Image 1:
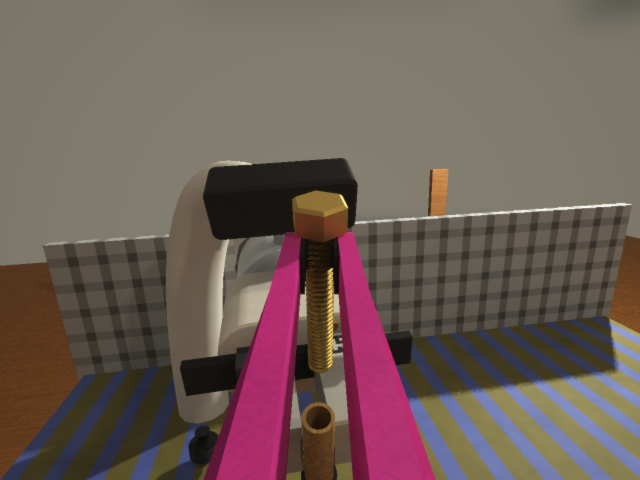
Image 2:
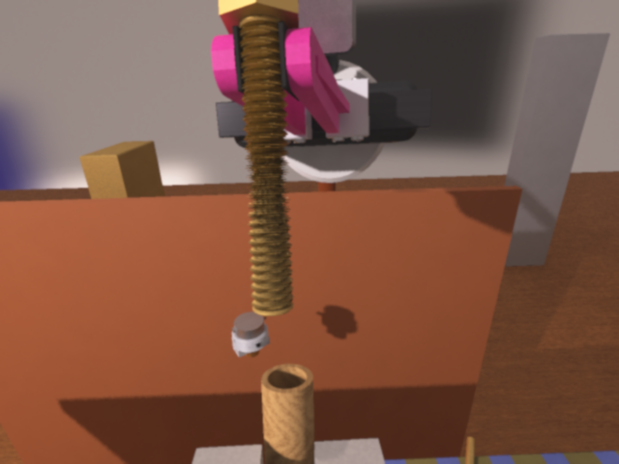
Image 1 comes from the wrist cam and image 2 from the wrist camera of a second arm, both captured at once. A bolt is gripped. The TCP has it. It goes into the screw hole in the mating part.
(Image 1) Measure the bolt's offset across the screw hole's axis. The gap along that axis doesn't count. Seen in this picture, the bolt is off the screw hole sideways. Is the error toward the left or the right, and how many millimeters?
Toward the right, 0.8 mm
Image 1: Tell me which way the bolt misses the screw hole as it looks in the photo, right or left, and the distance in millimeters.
Right, 0.8 millimeters
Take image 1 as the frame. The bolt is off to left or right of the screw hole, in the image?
Right
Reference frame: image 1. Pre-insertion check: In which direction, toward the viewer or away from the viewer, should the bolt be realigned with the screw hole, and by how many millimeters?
Toward the viewer, 7.0 mm
